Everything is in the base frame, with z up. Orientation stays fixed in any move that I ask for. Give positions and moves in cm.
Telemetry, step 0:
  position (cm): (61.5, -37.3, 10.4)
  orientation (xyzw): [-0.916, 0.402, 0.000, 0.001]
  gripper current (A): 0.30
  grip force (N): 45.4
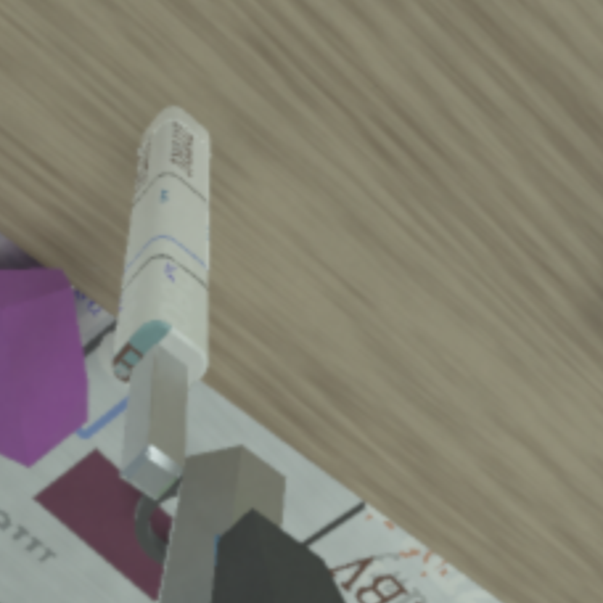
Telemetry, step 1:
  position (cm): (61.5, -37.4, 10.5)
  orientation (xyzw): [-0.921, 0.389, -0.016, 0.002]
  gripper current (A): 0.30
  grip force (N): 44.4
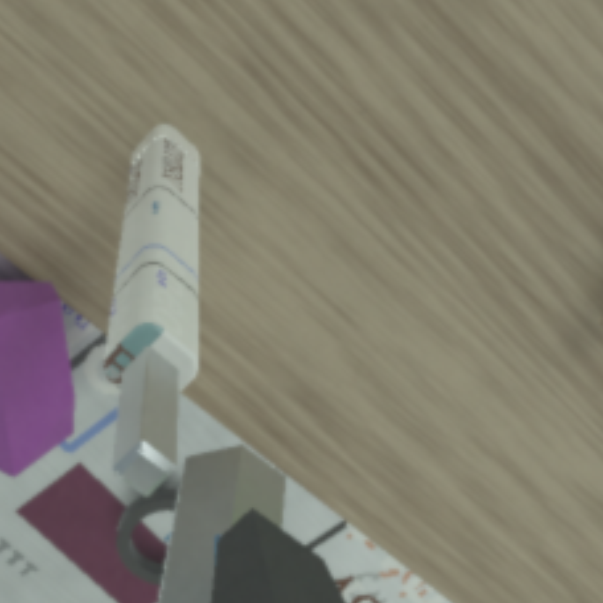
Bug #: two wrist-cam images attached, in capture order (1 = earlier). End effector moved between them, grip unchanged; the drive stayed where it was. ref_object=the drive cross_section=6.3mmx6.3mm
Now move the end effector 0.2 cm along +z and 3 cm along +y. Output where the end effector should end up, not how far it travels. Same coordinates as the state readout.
(61.5, -34.4, 10.7)

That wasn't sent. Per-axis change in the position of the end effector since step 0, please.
(0.0, -0.1, 0.1)
